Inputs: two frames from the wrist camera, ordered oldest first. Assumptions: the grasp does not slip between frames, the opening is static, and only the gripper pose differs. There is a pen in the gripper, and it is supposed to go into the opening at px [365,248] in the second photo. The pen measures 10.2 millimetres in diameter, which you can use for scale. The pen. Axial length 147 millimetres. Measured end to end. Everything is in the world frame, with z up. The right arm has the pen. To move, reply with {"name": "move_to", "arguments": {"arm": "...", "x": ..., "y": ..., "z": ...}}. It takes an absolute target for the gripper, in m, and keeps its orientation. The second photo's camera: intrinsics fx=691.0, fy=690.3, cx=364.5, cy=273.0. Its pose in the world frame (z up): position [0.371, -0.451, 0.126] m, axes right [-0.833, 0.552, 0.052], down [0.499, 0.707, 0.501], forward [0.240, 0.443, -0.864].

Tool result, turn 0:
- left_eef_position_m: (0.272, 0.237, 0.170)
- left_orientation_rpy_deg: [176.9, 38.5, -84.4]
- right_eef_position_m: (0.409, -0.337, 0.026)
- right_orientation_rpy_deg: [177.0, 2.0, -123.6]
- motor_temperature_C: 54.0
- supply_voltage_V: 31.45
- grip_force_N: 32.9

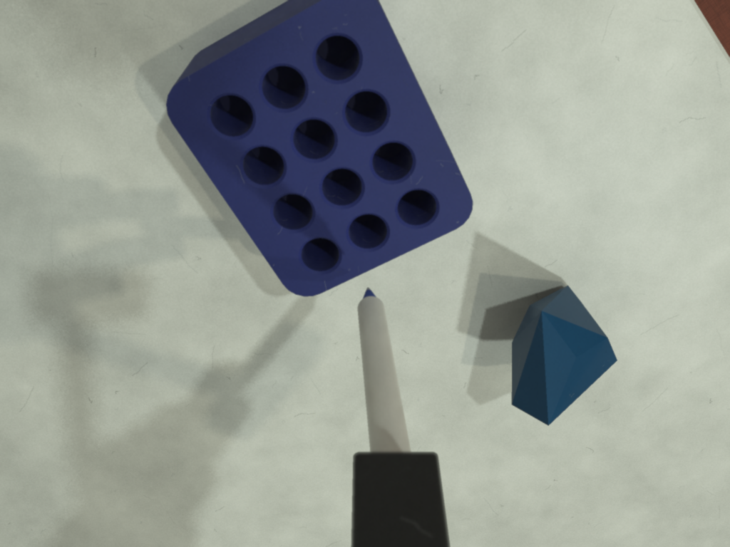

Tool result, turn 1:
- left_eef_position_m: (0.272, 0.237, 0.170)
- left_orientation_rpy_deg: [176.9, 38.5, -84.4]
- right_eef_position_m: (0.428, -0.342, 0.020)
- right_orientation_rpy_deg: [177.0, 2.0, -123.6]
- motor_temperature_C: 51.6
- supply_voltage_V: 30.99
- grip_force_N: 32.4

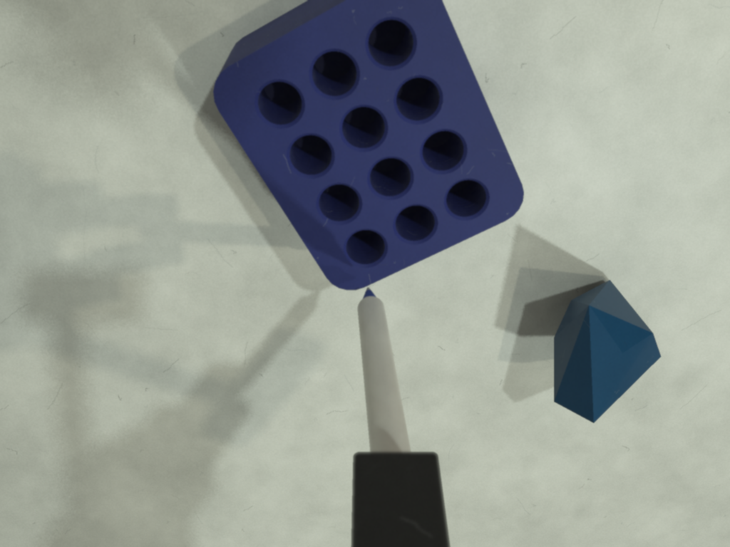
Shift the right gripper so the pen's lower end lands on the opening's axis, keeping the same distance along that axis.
{"name": "move_to", "arguments": {"arm": "right", "x": 0.422, "y": -0.352, "z": 0.020}}

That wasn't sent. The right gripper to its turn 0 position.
{"name": "move_to", "arguments": {"arm": "right", "x": 0.409, "y": -0.337, "z": 0.026}}
